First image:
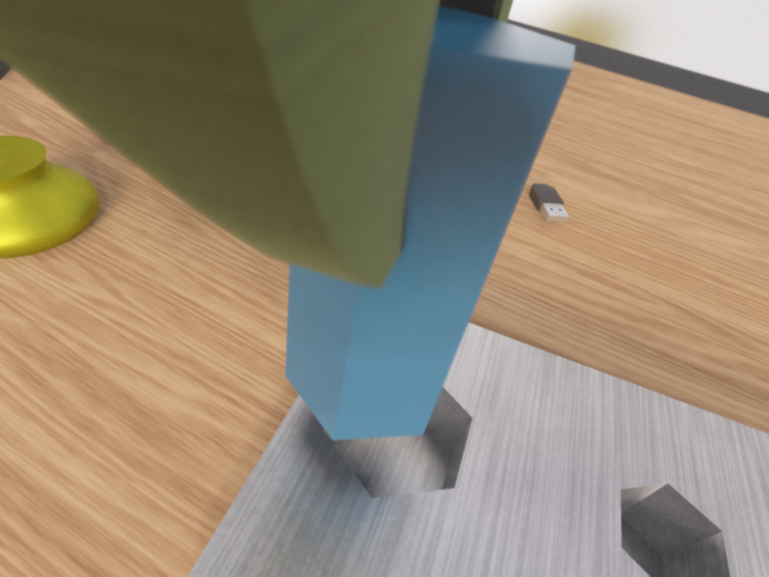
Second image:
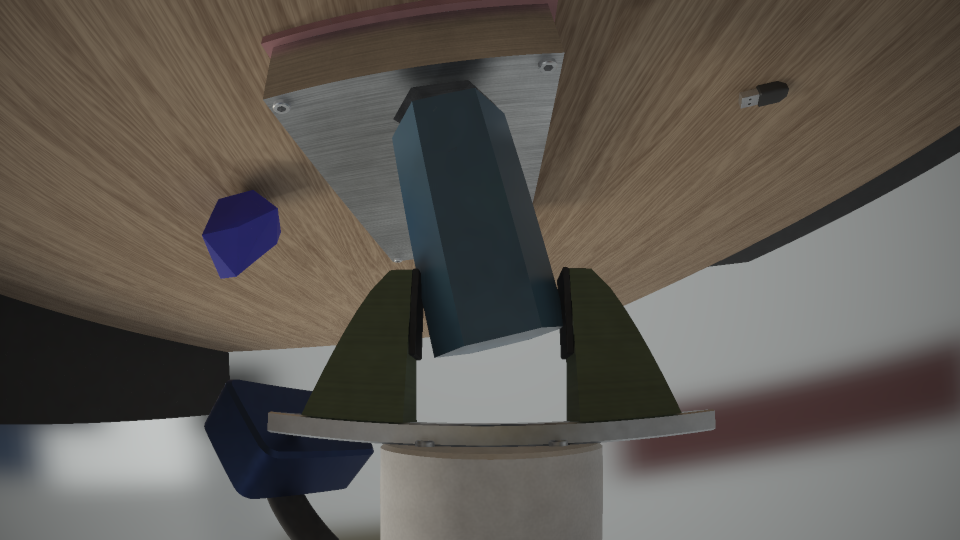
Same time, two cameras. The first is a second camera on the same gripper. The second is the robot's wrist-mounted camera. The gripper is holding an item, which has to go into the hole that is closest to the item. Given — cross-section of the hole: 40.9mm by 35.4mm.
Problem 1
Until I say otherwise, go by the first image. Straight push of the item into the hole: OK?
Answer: No. Swing the item's rear end 6.2° toward the viewer, pivoting on its tip. Move the item 11.3 mm to the right and 3.0 mm toward the viewer. Then push it straight in.
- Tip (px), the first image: x=368, y=373
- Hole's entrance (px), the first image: x=400, y=424
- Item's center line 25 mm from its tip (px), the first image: x=385, y=299
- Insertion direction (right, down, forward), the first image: [-0.13, 0.69, 0.71]
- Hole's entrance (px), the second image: x=444, y=111
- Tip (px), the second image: x=448, y=124
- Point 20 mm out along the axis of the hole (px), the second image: x=448, y=154
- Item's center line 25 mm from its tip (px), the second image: x=463, y=185
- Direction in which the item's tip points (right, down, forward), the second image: [-0.23, -0.94, 0.25]
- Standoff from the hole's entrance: 14.4 mm
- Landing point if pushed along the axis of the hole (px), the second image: x=444, y=93
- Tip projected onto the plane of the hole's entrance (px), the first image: x=362, y=403
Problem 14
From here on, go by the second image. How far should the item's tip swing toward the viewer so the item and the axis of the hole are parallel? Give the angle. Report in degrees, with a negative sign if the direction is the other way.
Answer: 0.3
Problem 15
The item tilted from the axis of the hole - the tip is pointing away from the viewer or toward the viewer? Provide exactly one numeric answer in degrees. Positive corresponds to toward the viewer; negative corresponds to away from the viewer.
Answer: -0.3
